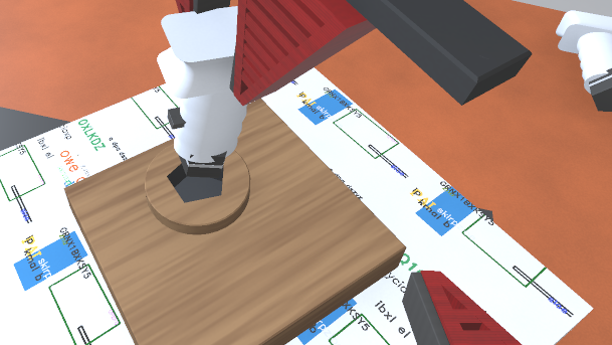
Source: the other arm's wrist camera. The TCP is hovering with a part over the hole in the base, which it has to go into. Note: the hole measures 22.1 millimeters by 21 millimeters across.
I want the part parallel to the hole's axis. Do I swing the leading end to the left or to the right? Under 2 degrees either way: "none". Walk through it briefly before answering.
Leading end at [201, 159]
50 mm back along its center line: [224, 62]
If it were straight, that would be at [197, 52]
The difference has a component of 26.2 px to the right
At about 3.36 px/mm, that's 26.2 / 3.36 = 7.8 mm
Its back end leans asin(7.8 / 50) = 9° that way, so its leading end points to the left
Answer: right
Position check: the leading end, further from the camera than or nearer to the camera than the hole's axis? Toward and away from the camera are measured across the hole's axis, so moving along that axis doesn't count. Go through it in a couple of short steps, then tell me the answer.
Leading end at [201, 159], hole at [197, 178]
Gap along the axis ≈ 9.5 mm
Pushed straight in, it lands at [202, 175]
Its miss has a component of 2.6 px further from the camera
Scale that way ≈ 2.19 px/mm
Offset = 2.6 / 2.19 = 1.2 mm
Answer: further
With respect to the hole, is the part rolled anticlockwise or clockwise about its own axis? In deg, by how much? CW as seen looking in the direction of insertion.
11 degrees clockwise
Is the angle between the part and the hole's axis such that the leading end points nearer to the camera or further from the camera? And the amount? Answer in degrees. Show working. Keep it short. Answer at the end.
Leading end at [201, 159]
50 mm back along its center line: [224, 62]
If it were straight, that would be at [197, 52]
The difference has a component of 8.6 px nearer to the camera
At about 2.18 px/mm, that's 8.6 / 2.18 = 3.9 mm
Its back end leans asin(3.9 / 50) = 4° that way, so its leading end points further from the camera
Answer: 4 degrees further
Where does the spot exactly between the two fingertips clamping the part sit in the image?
[227, 59]
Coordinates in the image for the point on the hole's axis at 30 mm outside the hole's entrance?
[194, 123]
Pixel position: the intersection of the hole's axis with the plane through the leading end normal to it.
[196, 162]
